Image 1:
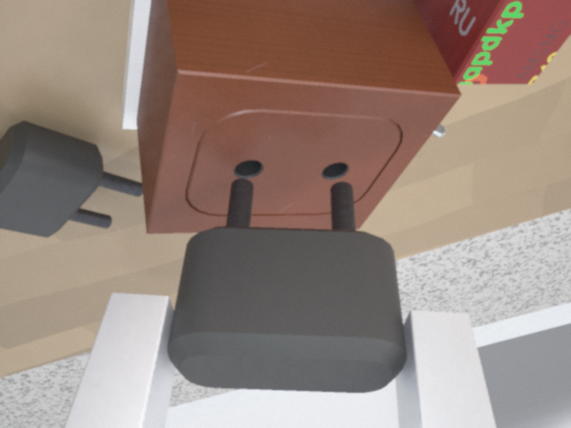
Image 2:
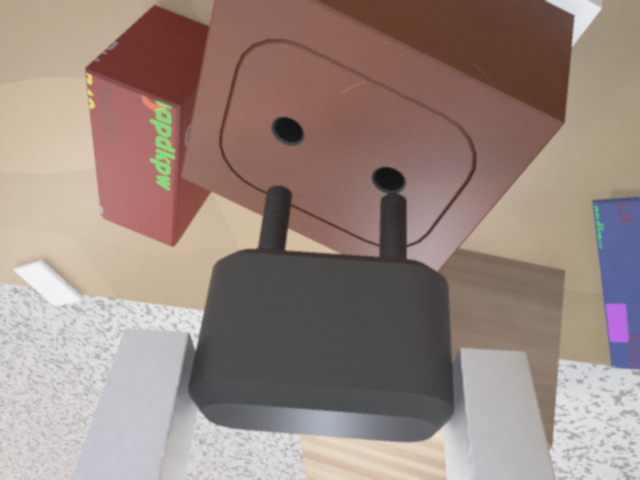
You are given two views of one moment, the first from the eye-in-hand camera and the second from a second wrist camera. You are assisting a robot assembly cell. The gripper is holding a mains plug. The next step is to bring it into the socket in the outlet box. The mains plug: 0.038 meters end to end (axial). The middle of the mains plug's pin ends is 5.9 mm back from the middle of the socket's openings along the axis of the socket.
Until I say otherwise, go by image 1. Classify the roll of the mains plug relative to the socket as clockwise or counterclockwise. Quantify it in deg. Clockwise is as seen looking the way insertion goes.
16 deg counterclockwise

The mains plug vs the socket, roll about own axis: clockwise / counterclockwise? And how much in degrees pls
16 deg counterclockwise

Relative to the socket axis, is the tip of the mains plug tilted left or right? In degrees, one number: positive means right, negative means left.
+12

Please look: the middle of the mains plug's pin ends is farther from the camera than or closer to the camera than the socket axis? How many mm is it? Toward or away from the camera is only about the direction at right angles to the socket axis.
4 mm closer

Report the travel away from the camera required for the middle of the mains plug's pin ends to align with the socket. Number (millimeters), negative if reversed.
+4

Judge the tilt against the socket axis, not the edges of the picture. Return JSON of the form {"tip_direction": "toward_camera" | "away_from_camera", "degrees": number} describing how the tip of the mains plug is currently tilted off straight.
{"tip_direction": "away_from_camera", "degrees": 11}

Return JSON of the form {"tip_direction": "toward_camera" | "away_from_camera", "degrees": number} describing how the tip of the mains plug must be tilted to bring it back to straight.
{"tip_direction": "toward_camera", "degrees": 11}

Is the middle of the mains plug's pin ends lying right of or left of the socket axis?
left

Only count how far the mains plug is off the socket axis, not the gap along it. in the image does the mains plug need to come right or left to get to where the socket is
right
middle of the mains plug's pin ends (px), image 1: x=292, y=185
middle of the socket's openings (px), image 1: x=293, y=170
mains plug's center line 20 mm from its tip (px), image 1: x=289, y=272
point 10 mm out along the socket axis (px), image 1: x=304, y=211
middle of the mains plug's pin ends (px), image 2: x=336, y=195
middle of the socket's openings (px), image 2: x=338, y=156
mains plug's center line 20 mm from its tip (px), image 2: x=328, y=301
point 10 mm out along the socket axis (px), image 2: x=319, y=194
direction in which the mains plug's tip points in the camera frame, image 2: [0.08, -0.83, 0.55]
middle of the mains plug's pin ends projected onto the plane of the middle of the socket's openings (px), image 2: x=346, y=173
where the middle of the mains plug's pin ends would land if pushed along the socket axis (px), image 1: x=285, y=161
